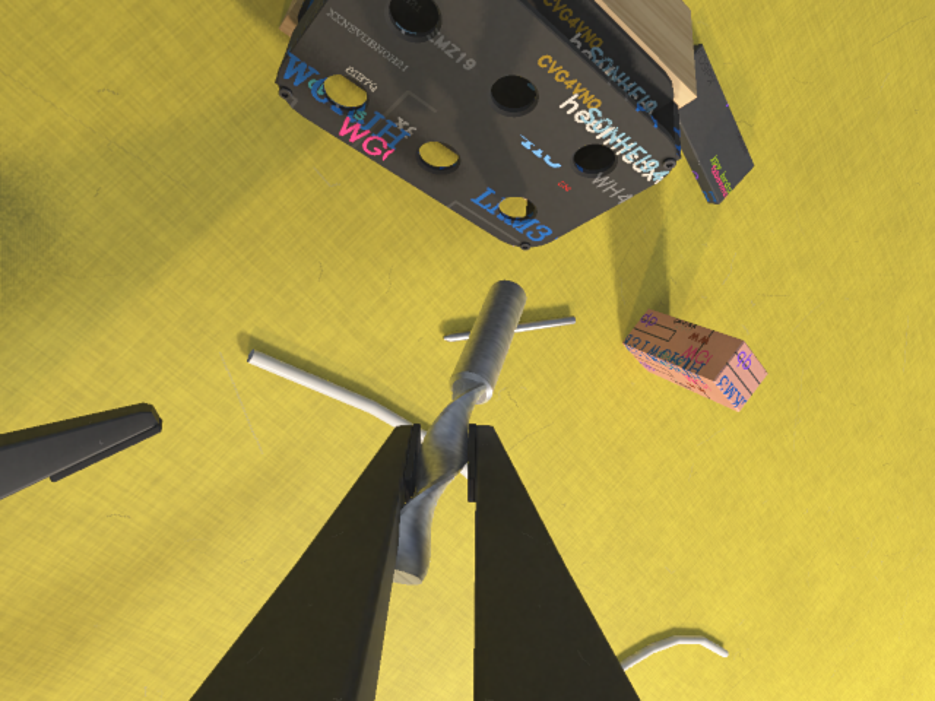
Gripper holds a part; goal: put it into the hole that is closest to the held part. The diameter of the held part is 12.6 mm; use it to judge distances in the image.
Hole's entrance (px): (516,211)
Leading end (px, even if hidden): (508,293)
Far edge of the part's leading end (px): (506,305)
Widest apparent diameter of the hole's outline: 37 px
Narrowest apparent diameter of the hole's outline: 24 px
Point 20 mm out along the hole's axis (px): (511,257)
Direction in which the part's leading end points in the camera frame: [0.28, -0.64, 0.71]
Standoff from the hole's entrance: 34.6 mm
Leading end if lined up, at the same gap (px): (508,293)
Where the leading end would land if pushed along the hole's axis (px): (516,211)
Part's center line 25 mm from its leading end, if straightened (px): (502,361)

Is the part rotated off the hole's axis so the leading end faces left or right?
Right

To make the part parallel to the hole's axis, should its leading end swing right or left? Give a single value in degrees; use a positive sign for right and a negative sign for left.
-10

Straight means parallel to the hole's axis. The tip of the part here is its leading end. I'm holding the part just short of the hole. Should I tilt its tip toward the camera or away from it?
Toward the camera.

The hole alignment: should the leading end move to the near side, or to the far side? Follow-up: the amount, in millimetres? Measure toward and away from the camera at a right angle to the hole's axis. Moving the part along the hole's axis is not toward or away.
0.0 mm
